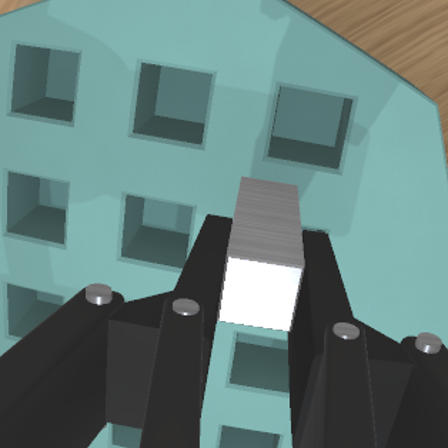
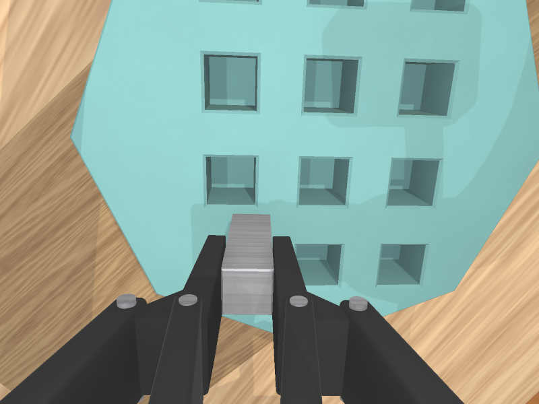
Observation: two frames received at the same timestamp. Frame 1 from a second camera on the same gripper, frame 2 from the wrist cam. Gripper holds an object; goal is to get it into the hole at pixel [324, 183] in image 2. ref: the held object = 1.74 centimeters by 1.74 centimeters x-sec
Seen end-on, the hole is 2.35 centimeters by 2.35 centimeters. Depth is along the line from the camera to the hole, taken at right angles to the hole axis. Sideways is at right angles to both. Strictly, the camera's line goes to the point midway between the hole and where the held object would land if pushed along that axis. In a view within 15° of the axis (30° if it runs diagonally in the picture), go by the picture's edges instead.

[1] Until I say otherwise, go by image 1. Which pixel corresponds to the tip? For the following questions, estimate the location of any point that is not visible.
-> (264, 206)

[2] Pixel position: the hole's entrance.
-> (155, 233)

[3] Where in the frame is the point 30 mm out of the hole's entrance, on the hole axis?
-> (132, 271)

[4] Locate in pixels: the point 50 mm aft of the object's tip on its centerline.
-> (260, 280)

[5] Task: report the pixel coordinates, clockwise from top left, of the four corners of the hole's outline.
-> (125, 195), (192, 208), (184, 270), (119, 258)

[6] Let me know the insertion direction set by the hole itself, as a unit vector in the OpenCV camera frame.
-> [0.01, -0.29, 0.96]

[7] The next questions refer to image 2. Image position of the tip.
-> (251, 231)

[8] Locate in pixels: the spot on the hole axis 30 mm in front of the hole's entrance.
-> (338, 201)

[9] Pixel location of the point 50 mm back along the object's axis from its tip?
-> (247, 282)

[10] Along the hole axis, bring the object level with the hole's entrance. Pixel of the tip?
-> (250, 222)

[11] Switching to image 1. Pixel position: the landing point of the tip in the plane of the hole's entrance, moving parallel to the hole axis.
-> (266, 195)

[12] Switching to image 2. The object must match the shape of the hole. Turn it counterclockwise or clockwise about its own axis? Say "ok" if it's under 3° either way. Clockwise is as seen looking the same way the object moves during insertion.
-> ok

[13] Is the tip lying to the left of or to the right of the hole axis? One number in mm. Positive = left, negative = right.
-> 40

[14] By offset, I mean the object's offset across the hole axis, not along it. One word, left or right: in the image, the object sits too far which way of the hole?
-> left

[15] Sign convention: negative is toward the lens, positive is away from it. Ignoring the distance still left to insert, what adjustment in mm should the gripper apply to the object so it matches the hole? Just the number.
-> -7

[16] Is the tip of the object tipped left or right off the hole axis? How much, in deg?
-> Right, 2°

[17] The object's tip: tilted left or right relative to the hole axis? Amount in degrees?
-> Right, 2°

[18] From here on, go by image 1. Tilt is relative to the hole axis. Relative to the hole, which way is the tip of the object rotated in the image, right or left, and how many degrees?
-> Left, 3 degrees
